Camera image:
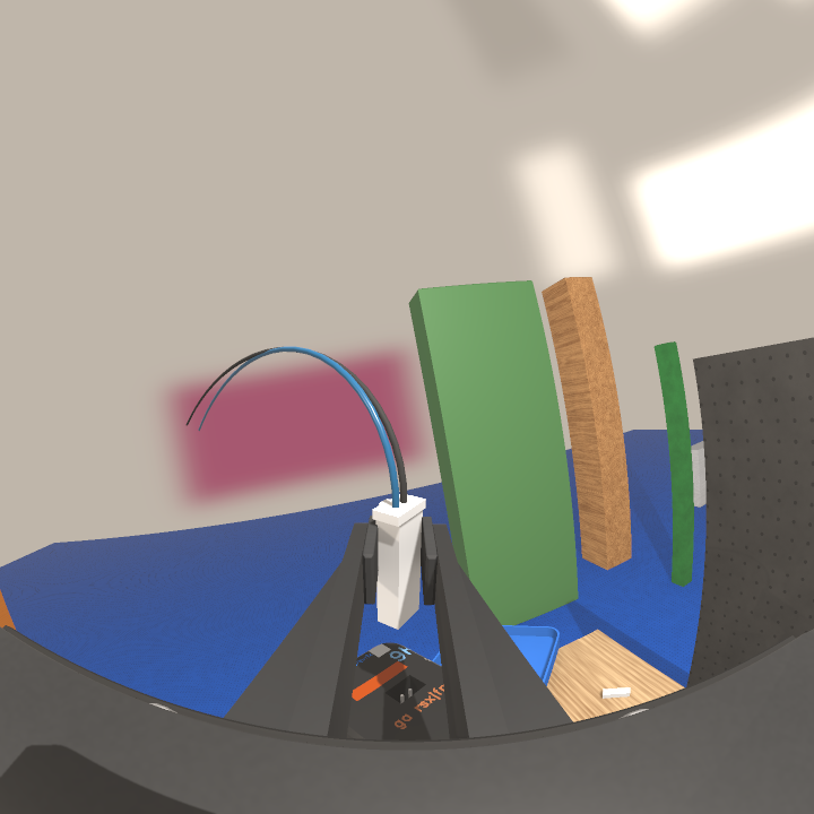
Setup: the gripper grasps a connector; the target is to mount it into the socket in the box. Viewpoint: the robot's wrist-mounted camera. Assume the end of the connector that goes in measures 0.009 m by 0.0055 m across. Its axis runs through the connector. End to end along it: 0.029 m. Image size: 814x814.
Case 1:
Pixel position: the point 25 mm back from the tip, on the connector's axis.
(399, 521)

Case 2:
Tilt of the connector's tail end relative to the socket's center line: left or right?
right

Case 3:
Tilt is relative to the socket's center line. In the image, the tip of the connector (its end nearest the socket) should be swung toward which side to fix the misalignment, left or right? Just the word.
right

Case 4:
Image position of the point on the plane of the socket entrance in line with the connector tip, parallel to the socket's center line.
(404, 685)

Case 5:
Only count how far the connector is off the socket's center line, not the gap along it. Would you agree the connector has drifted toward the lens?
No

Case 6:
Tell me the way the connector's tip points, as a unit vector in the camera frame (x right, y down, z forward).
[-0.02, 0.99, 0.16]

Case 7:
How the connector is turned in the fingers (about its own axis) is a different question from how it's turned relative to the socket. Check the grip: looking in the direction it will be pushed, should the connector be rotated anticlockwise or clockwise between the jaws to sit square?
It should be rotated anticlockwise between the jaws.

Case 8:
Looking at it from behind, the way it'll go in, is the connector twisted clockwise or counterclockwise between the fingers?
clockwise

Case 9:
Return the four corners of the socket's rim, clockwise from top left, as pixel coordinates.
(384, 692), (409, 674), (426, 684), (401, 703)

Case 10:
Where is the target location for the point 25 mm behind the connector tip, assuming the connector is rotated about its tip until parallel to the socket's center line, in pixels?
(391, 519)

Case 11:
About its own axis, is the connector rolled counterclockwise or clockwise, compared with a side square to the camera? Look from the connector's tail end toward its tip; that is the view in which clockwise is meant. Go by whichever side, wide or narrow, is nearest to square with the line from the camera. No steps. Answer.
clockwise

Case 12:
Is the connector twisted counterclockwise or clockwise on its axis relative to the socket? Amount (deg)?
counterclockwise, 12°

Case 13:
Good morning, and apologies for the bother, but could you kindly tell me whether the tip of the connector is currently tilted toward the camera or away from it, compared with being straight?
Away

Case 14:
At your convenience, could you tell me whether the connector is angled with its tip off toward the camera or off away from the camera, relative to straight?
Away

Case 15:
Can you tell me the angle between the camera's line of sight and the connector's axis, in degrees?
50°

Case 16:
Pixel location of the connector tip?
(398, 616)

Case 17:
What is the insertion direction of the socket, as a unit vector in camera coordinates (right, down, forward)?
[0.05, 0.99, 0.10]

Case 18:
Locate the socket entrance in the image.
(405, 688)
